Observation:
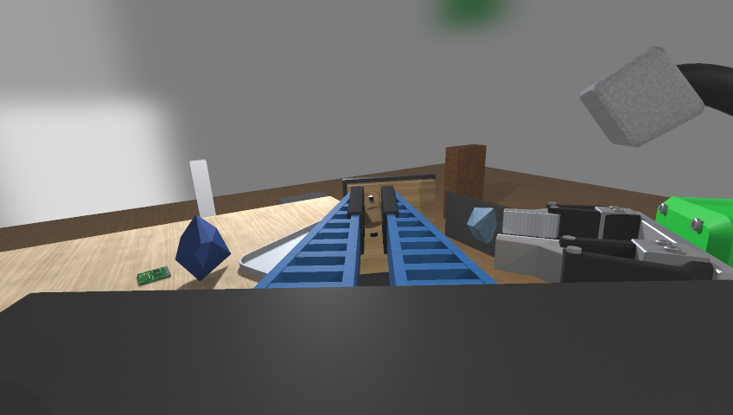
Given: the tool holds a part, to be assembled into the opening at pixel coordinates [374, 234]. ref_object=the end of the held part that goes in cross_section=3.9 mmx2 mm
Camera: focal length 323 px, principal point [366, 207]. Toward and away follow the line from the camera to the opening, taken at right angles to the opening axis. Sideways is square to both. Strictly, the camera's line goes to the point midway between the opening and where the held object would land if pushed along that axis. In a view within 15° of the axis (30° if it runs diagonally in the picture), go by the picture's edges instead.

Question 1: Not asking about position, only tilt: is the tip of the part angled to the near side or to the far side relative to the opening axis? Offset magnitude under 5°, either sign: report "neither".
neither
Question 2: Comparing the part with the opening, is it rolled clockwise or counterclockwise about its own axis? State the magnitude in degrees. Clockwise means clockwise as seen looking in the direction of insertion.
Can't tell exactly from this view: probably between 7° clockwise and 33° counterclockwise. I'd look again from closer, or from another side.
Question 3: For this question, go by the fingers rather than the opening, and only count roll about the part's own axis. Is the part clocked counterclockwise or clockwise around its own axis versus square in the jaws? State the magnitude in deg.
Can't tell exactly from this view: probably between 5° counterclockwise and 44° counterclockwise. A closer look or another angle would help.
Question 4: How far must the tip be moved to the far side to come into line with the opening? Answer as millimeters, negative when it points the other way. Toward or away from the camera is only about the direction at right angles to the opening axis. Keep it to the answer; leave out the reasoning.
26.7
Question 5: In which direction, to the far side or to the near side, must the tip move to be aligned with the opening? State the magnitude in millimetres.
Far side, 26.7 mm
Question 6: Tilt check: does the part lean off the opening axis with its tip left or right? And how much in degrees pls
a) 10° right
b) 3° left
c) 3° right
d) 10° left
a
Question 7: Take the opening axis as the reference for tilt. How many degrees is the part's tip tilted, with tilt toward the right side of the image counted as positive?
10°
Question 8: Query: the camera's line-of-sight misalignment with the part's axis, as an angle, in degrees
20°
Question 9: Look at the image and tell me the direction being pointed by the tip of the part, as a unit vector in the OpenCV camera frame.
[0.01, -0.37, 0.93]
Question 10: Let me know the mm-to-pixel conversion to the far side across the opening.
1.5
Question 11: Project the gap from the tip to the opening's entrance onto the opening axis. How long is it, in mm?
10.5 mm
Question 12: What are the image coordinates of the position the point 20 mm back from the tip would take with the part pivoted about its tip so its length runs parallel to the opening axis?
[378, 204]
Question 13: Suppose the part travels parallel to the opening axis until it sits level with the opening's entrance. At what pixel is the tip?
[369, 189]
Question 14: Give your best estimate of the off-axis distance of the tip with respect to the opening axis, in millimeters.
28.2 mm
